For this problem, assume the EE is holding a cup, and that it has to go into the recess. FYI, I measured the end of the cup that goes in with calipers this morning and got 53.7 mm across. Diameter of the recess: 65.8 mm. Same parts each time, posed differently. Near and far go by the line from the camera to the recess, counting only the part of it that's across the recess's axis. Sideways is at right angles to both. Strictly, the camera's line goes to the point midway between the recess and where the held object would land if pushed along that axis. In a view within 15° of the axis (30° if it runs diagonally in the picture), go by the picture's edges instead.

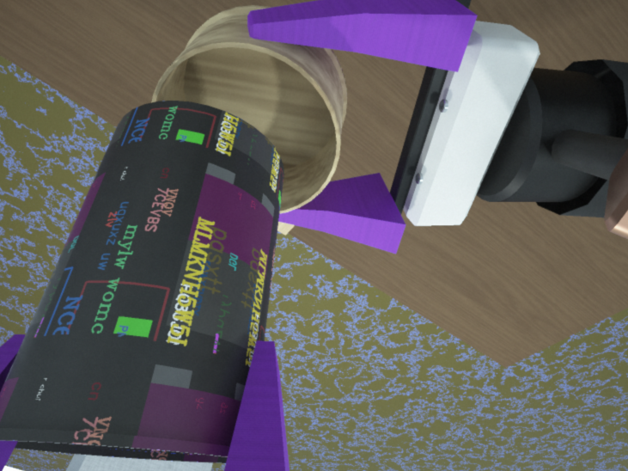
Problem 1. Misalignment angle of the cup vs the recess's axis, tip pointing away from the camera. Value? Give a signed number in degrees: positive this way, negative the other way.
-17
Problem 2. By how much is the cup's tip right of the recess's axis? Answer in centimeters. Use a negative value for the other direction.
-1.01
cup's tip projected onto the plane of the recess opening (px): [216, 136]

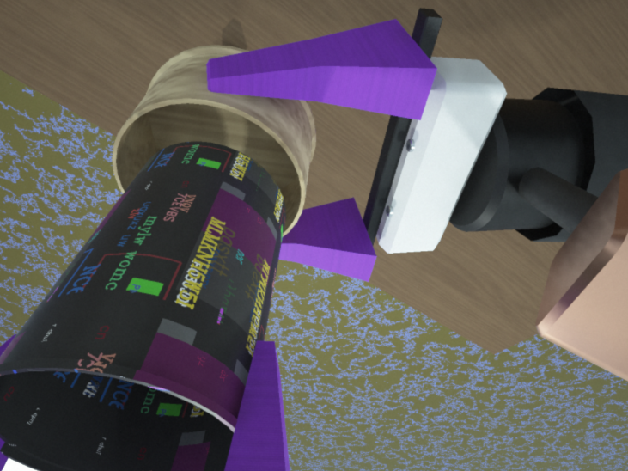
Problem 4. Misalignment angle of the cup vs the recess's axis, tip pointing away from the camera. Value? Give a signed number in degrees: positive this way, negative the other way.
3
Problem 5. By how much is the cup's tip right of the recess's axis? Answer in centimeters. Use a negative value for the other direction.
0.31
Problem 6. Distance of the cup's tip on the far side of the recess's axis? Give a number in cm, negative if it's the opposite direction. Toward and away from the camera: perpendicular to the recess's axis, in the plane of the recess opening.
0.54
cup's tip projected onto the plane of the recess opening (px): [215, 201]

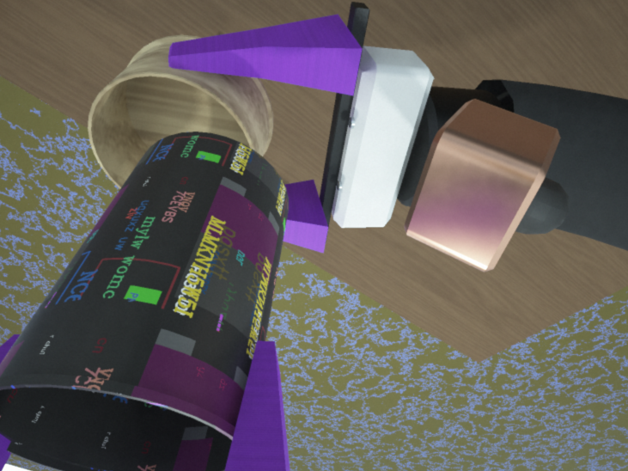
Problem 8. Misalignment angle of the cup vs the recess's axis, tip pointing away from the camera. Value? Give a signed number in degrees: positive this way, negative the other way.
-4
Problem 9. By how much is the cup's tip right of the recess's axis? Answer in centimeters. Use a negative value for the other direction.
2.02
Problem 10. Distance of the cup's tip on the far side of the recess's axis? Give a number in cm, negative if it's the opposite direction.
-1.53
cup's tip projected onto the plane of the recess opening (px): [233, 153]

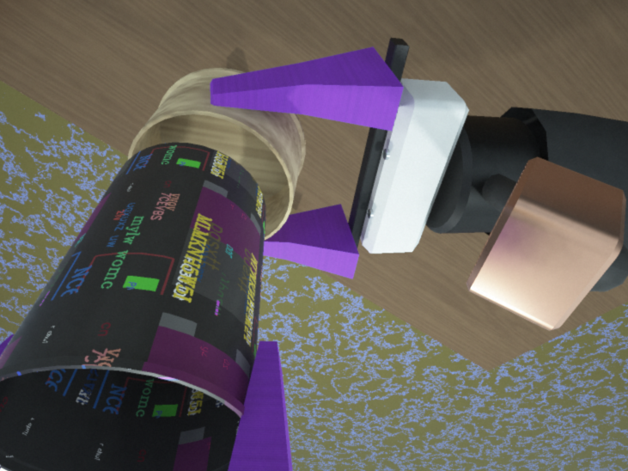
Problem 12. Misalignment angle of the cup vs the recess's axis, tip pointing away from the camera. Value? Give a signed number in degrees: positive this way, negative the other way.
3
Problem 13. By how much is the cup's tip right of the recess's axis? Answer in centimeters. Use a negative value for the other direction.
-0.34
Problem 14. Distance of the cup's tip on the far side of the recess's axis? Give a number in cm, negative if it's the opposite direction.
-0.63
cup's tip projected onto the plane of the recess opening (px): [209, 174]

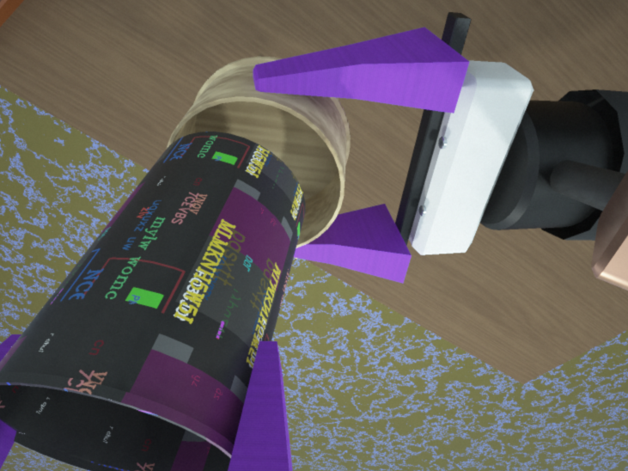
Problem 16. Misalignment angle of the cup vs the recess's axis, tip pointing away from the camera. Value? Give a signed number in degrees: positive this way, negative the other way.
-9
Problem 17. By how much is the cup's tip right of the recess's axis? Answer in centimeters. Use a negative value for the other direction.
-0.62
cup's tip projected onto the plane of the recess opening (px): [239, 179]

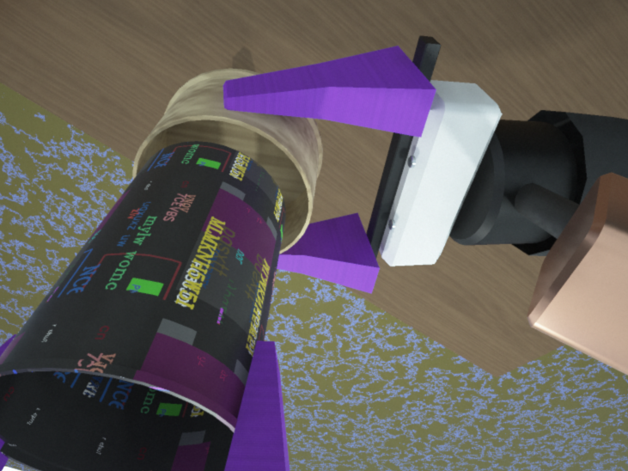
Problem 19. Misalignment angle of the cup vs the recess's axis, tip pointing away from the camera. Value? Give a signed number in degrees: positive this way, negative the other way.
0
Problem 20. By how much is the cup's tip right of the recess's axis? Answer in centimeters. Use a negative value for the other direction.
-0.26
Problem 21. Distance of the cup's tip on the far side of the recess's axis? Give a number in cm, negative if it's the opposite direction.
-0.16
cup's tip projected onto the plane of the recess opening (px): [218, 193]

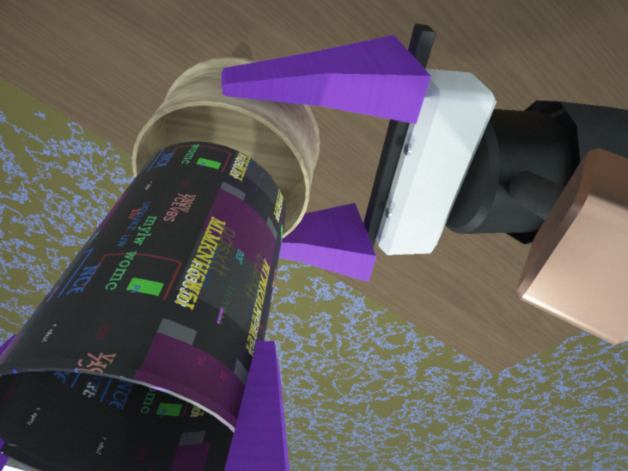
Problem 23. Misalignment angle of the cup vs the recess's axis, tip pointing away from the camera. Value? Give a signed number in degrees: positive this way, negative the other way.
0
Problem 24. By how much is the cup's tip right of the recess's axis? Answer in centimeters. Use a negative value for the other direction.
0.00
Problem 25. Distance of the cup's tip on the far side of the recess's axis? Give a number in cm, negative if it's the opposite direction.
0.00
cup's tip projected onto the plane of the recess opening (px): [222, 185]

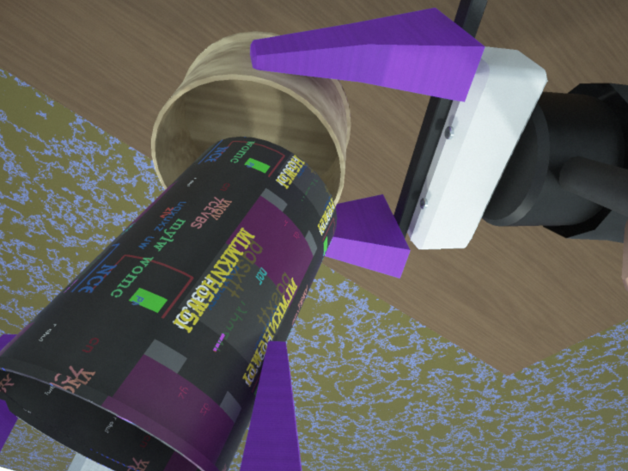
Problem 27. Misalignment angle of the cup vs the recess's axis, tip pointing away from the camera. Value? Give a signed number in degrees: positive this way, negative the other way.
-10
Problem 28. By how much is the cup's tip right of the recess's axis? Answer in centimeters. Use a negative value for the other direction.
0.89
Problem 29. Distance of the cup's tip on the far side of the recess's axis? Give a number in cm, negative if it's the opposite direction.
0.56
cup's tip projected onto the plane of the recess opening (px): [269, 191]
